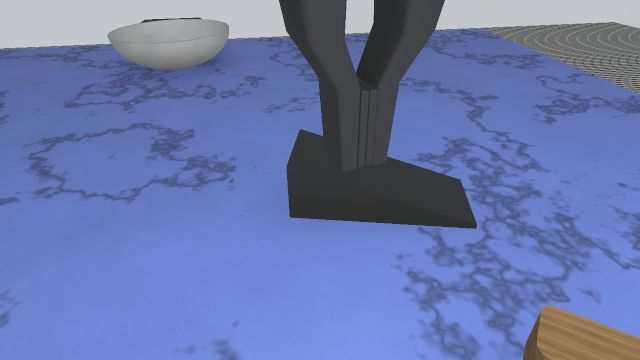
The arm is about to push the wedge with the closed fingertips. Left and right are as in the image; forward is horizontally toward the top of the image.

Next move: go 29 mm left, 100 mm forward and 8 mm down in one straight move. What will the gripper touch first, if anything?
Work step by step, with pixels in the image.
Path of the gripper's tip: [354, 156] to [286, 81]
Height above the table: 82 mm to 74 mm
Nothing is in the way.
Answer: Nothing
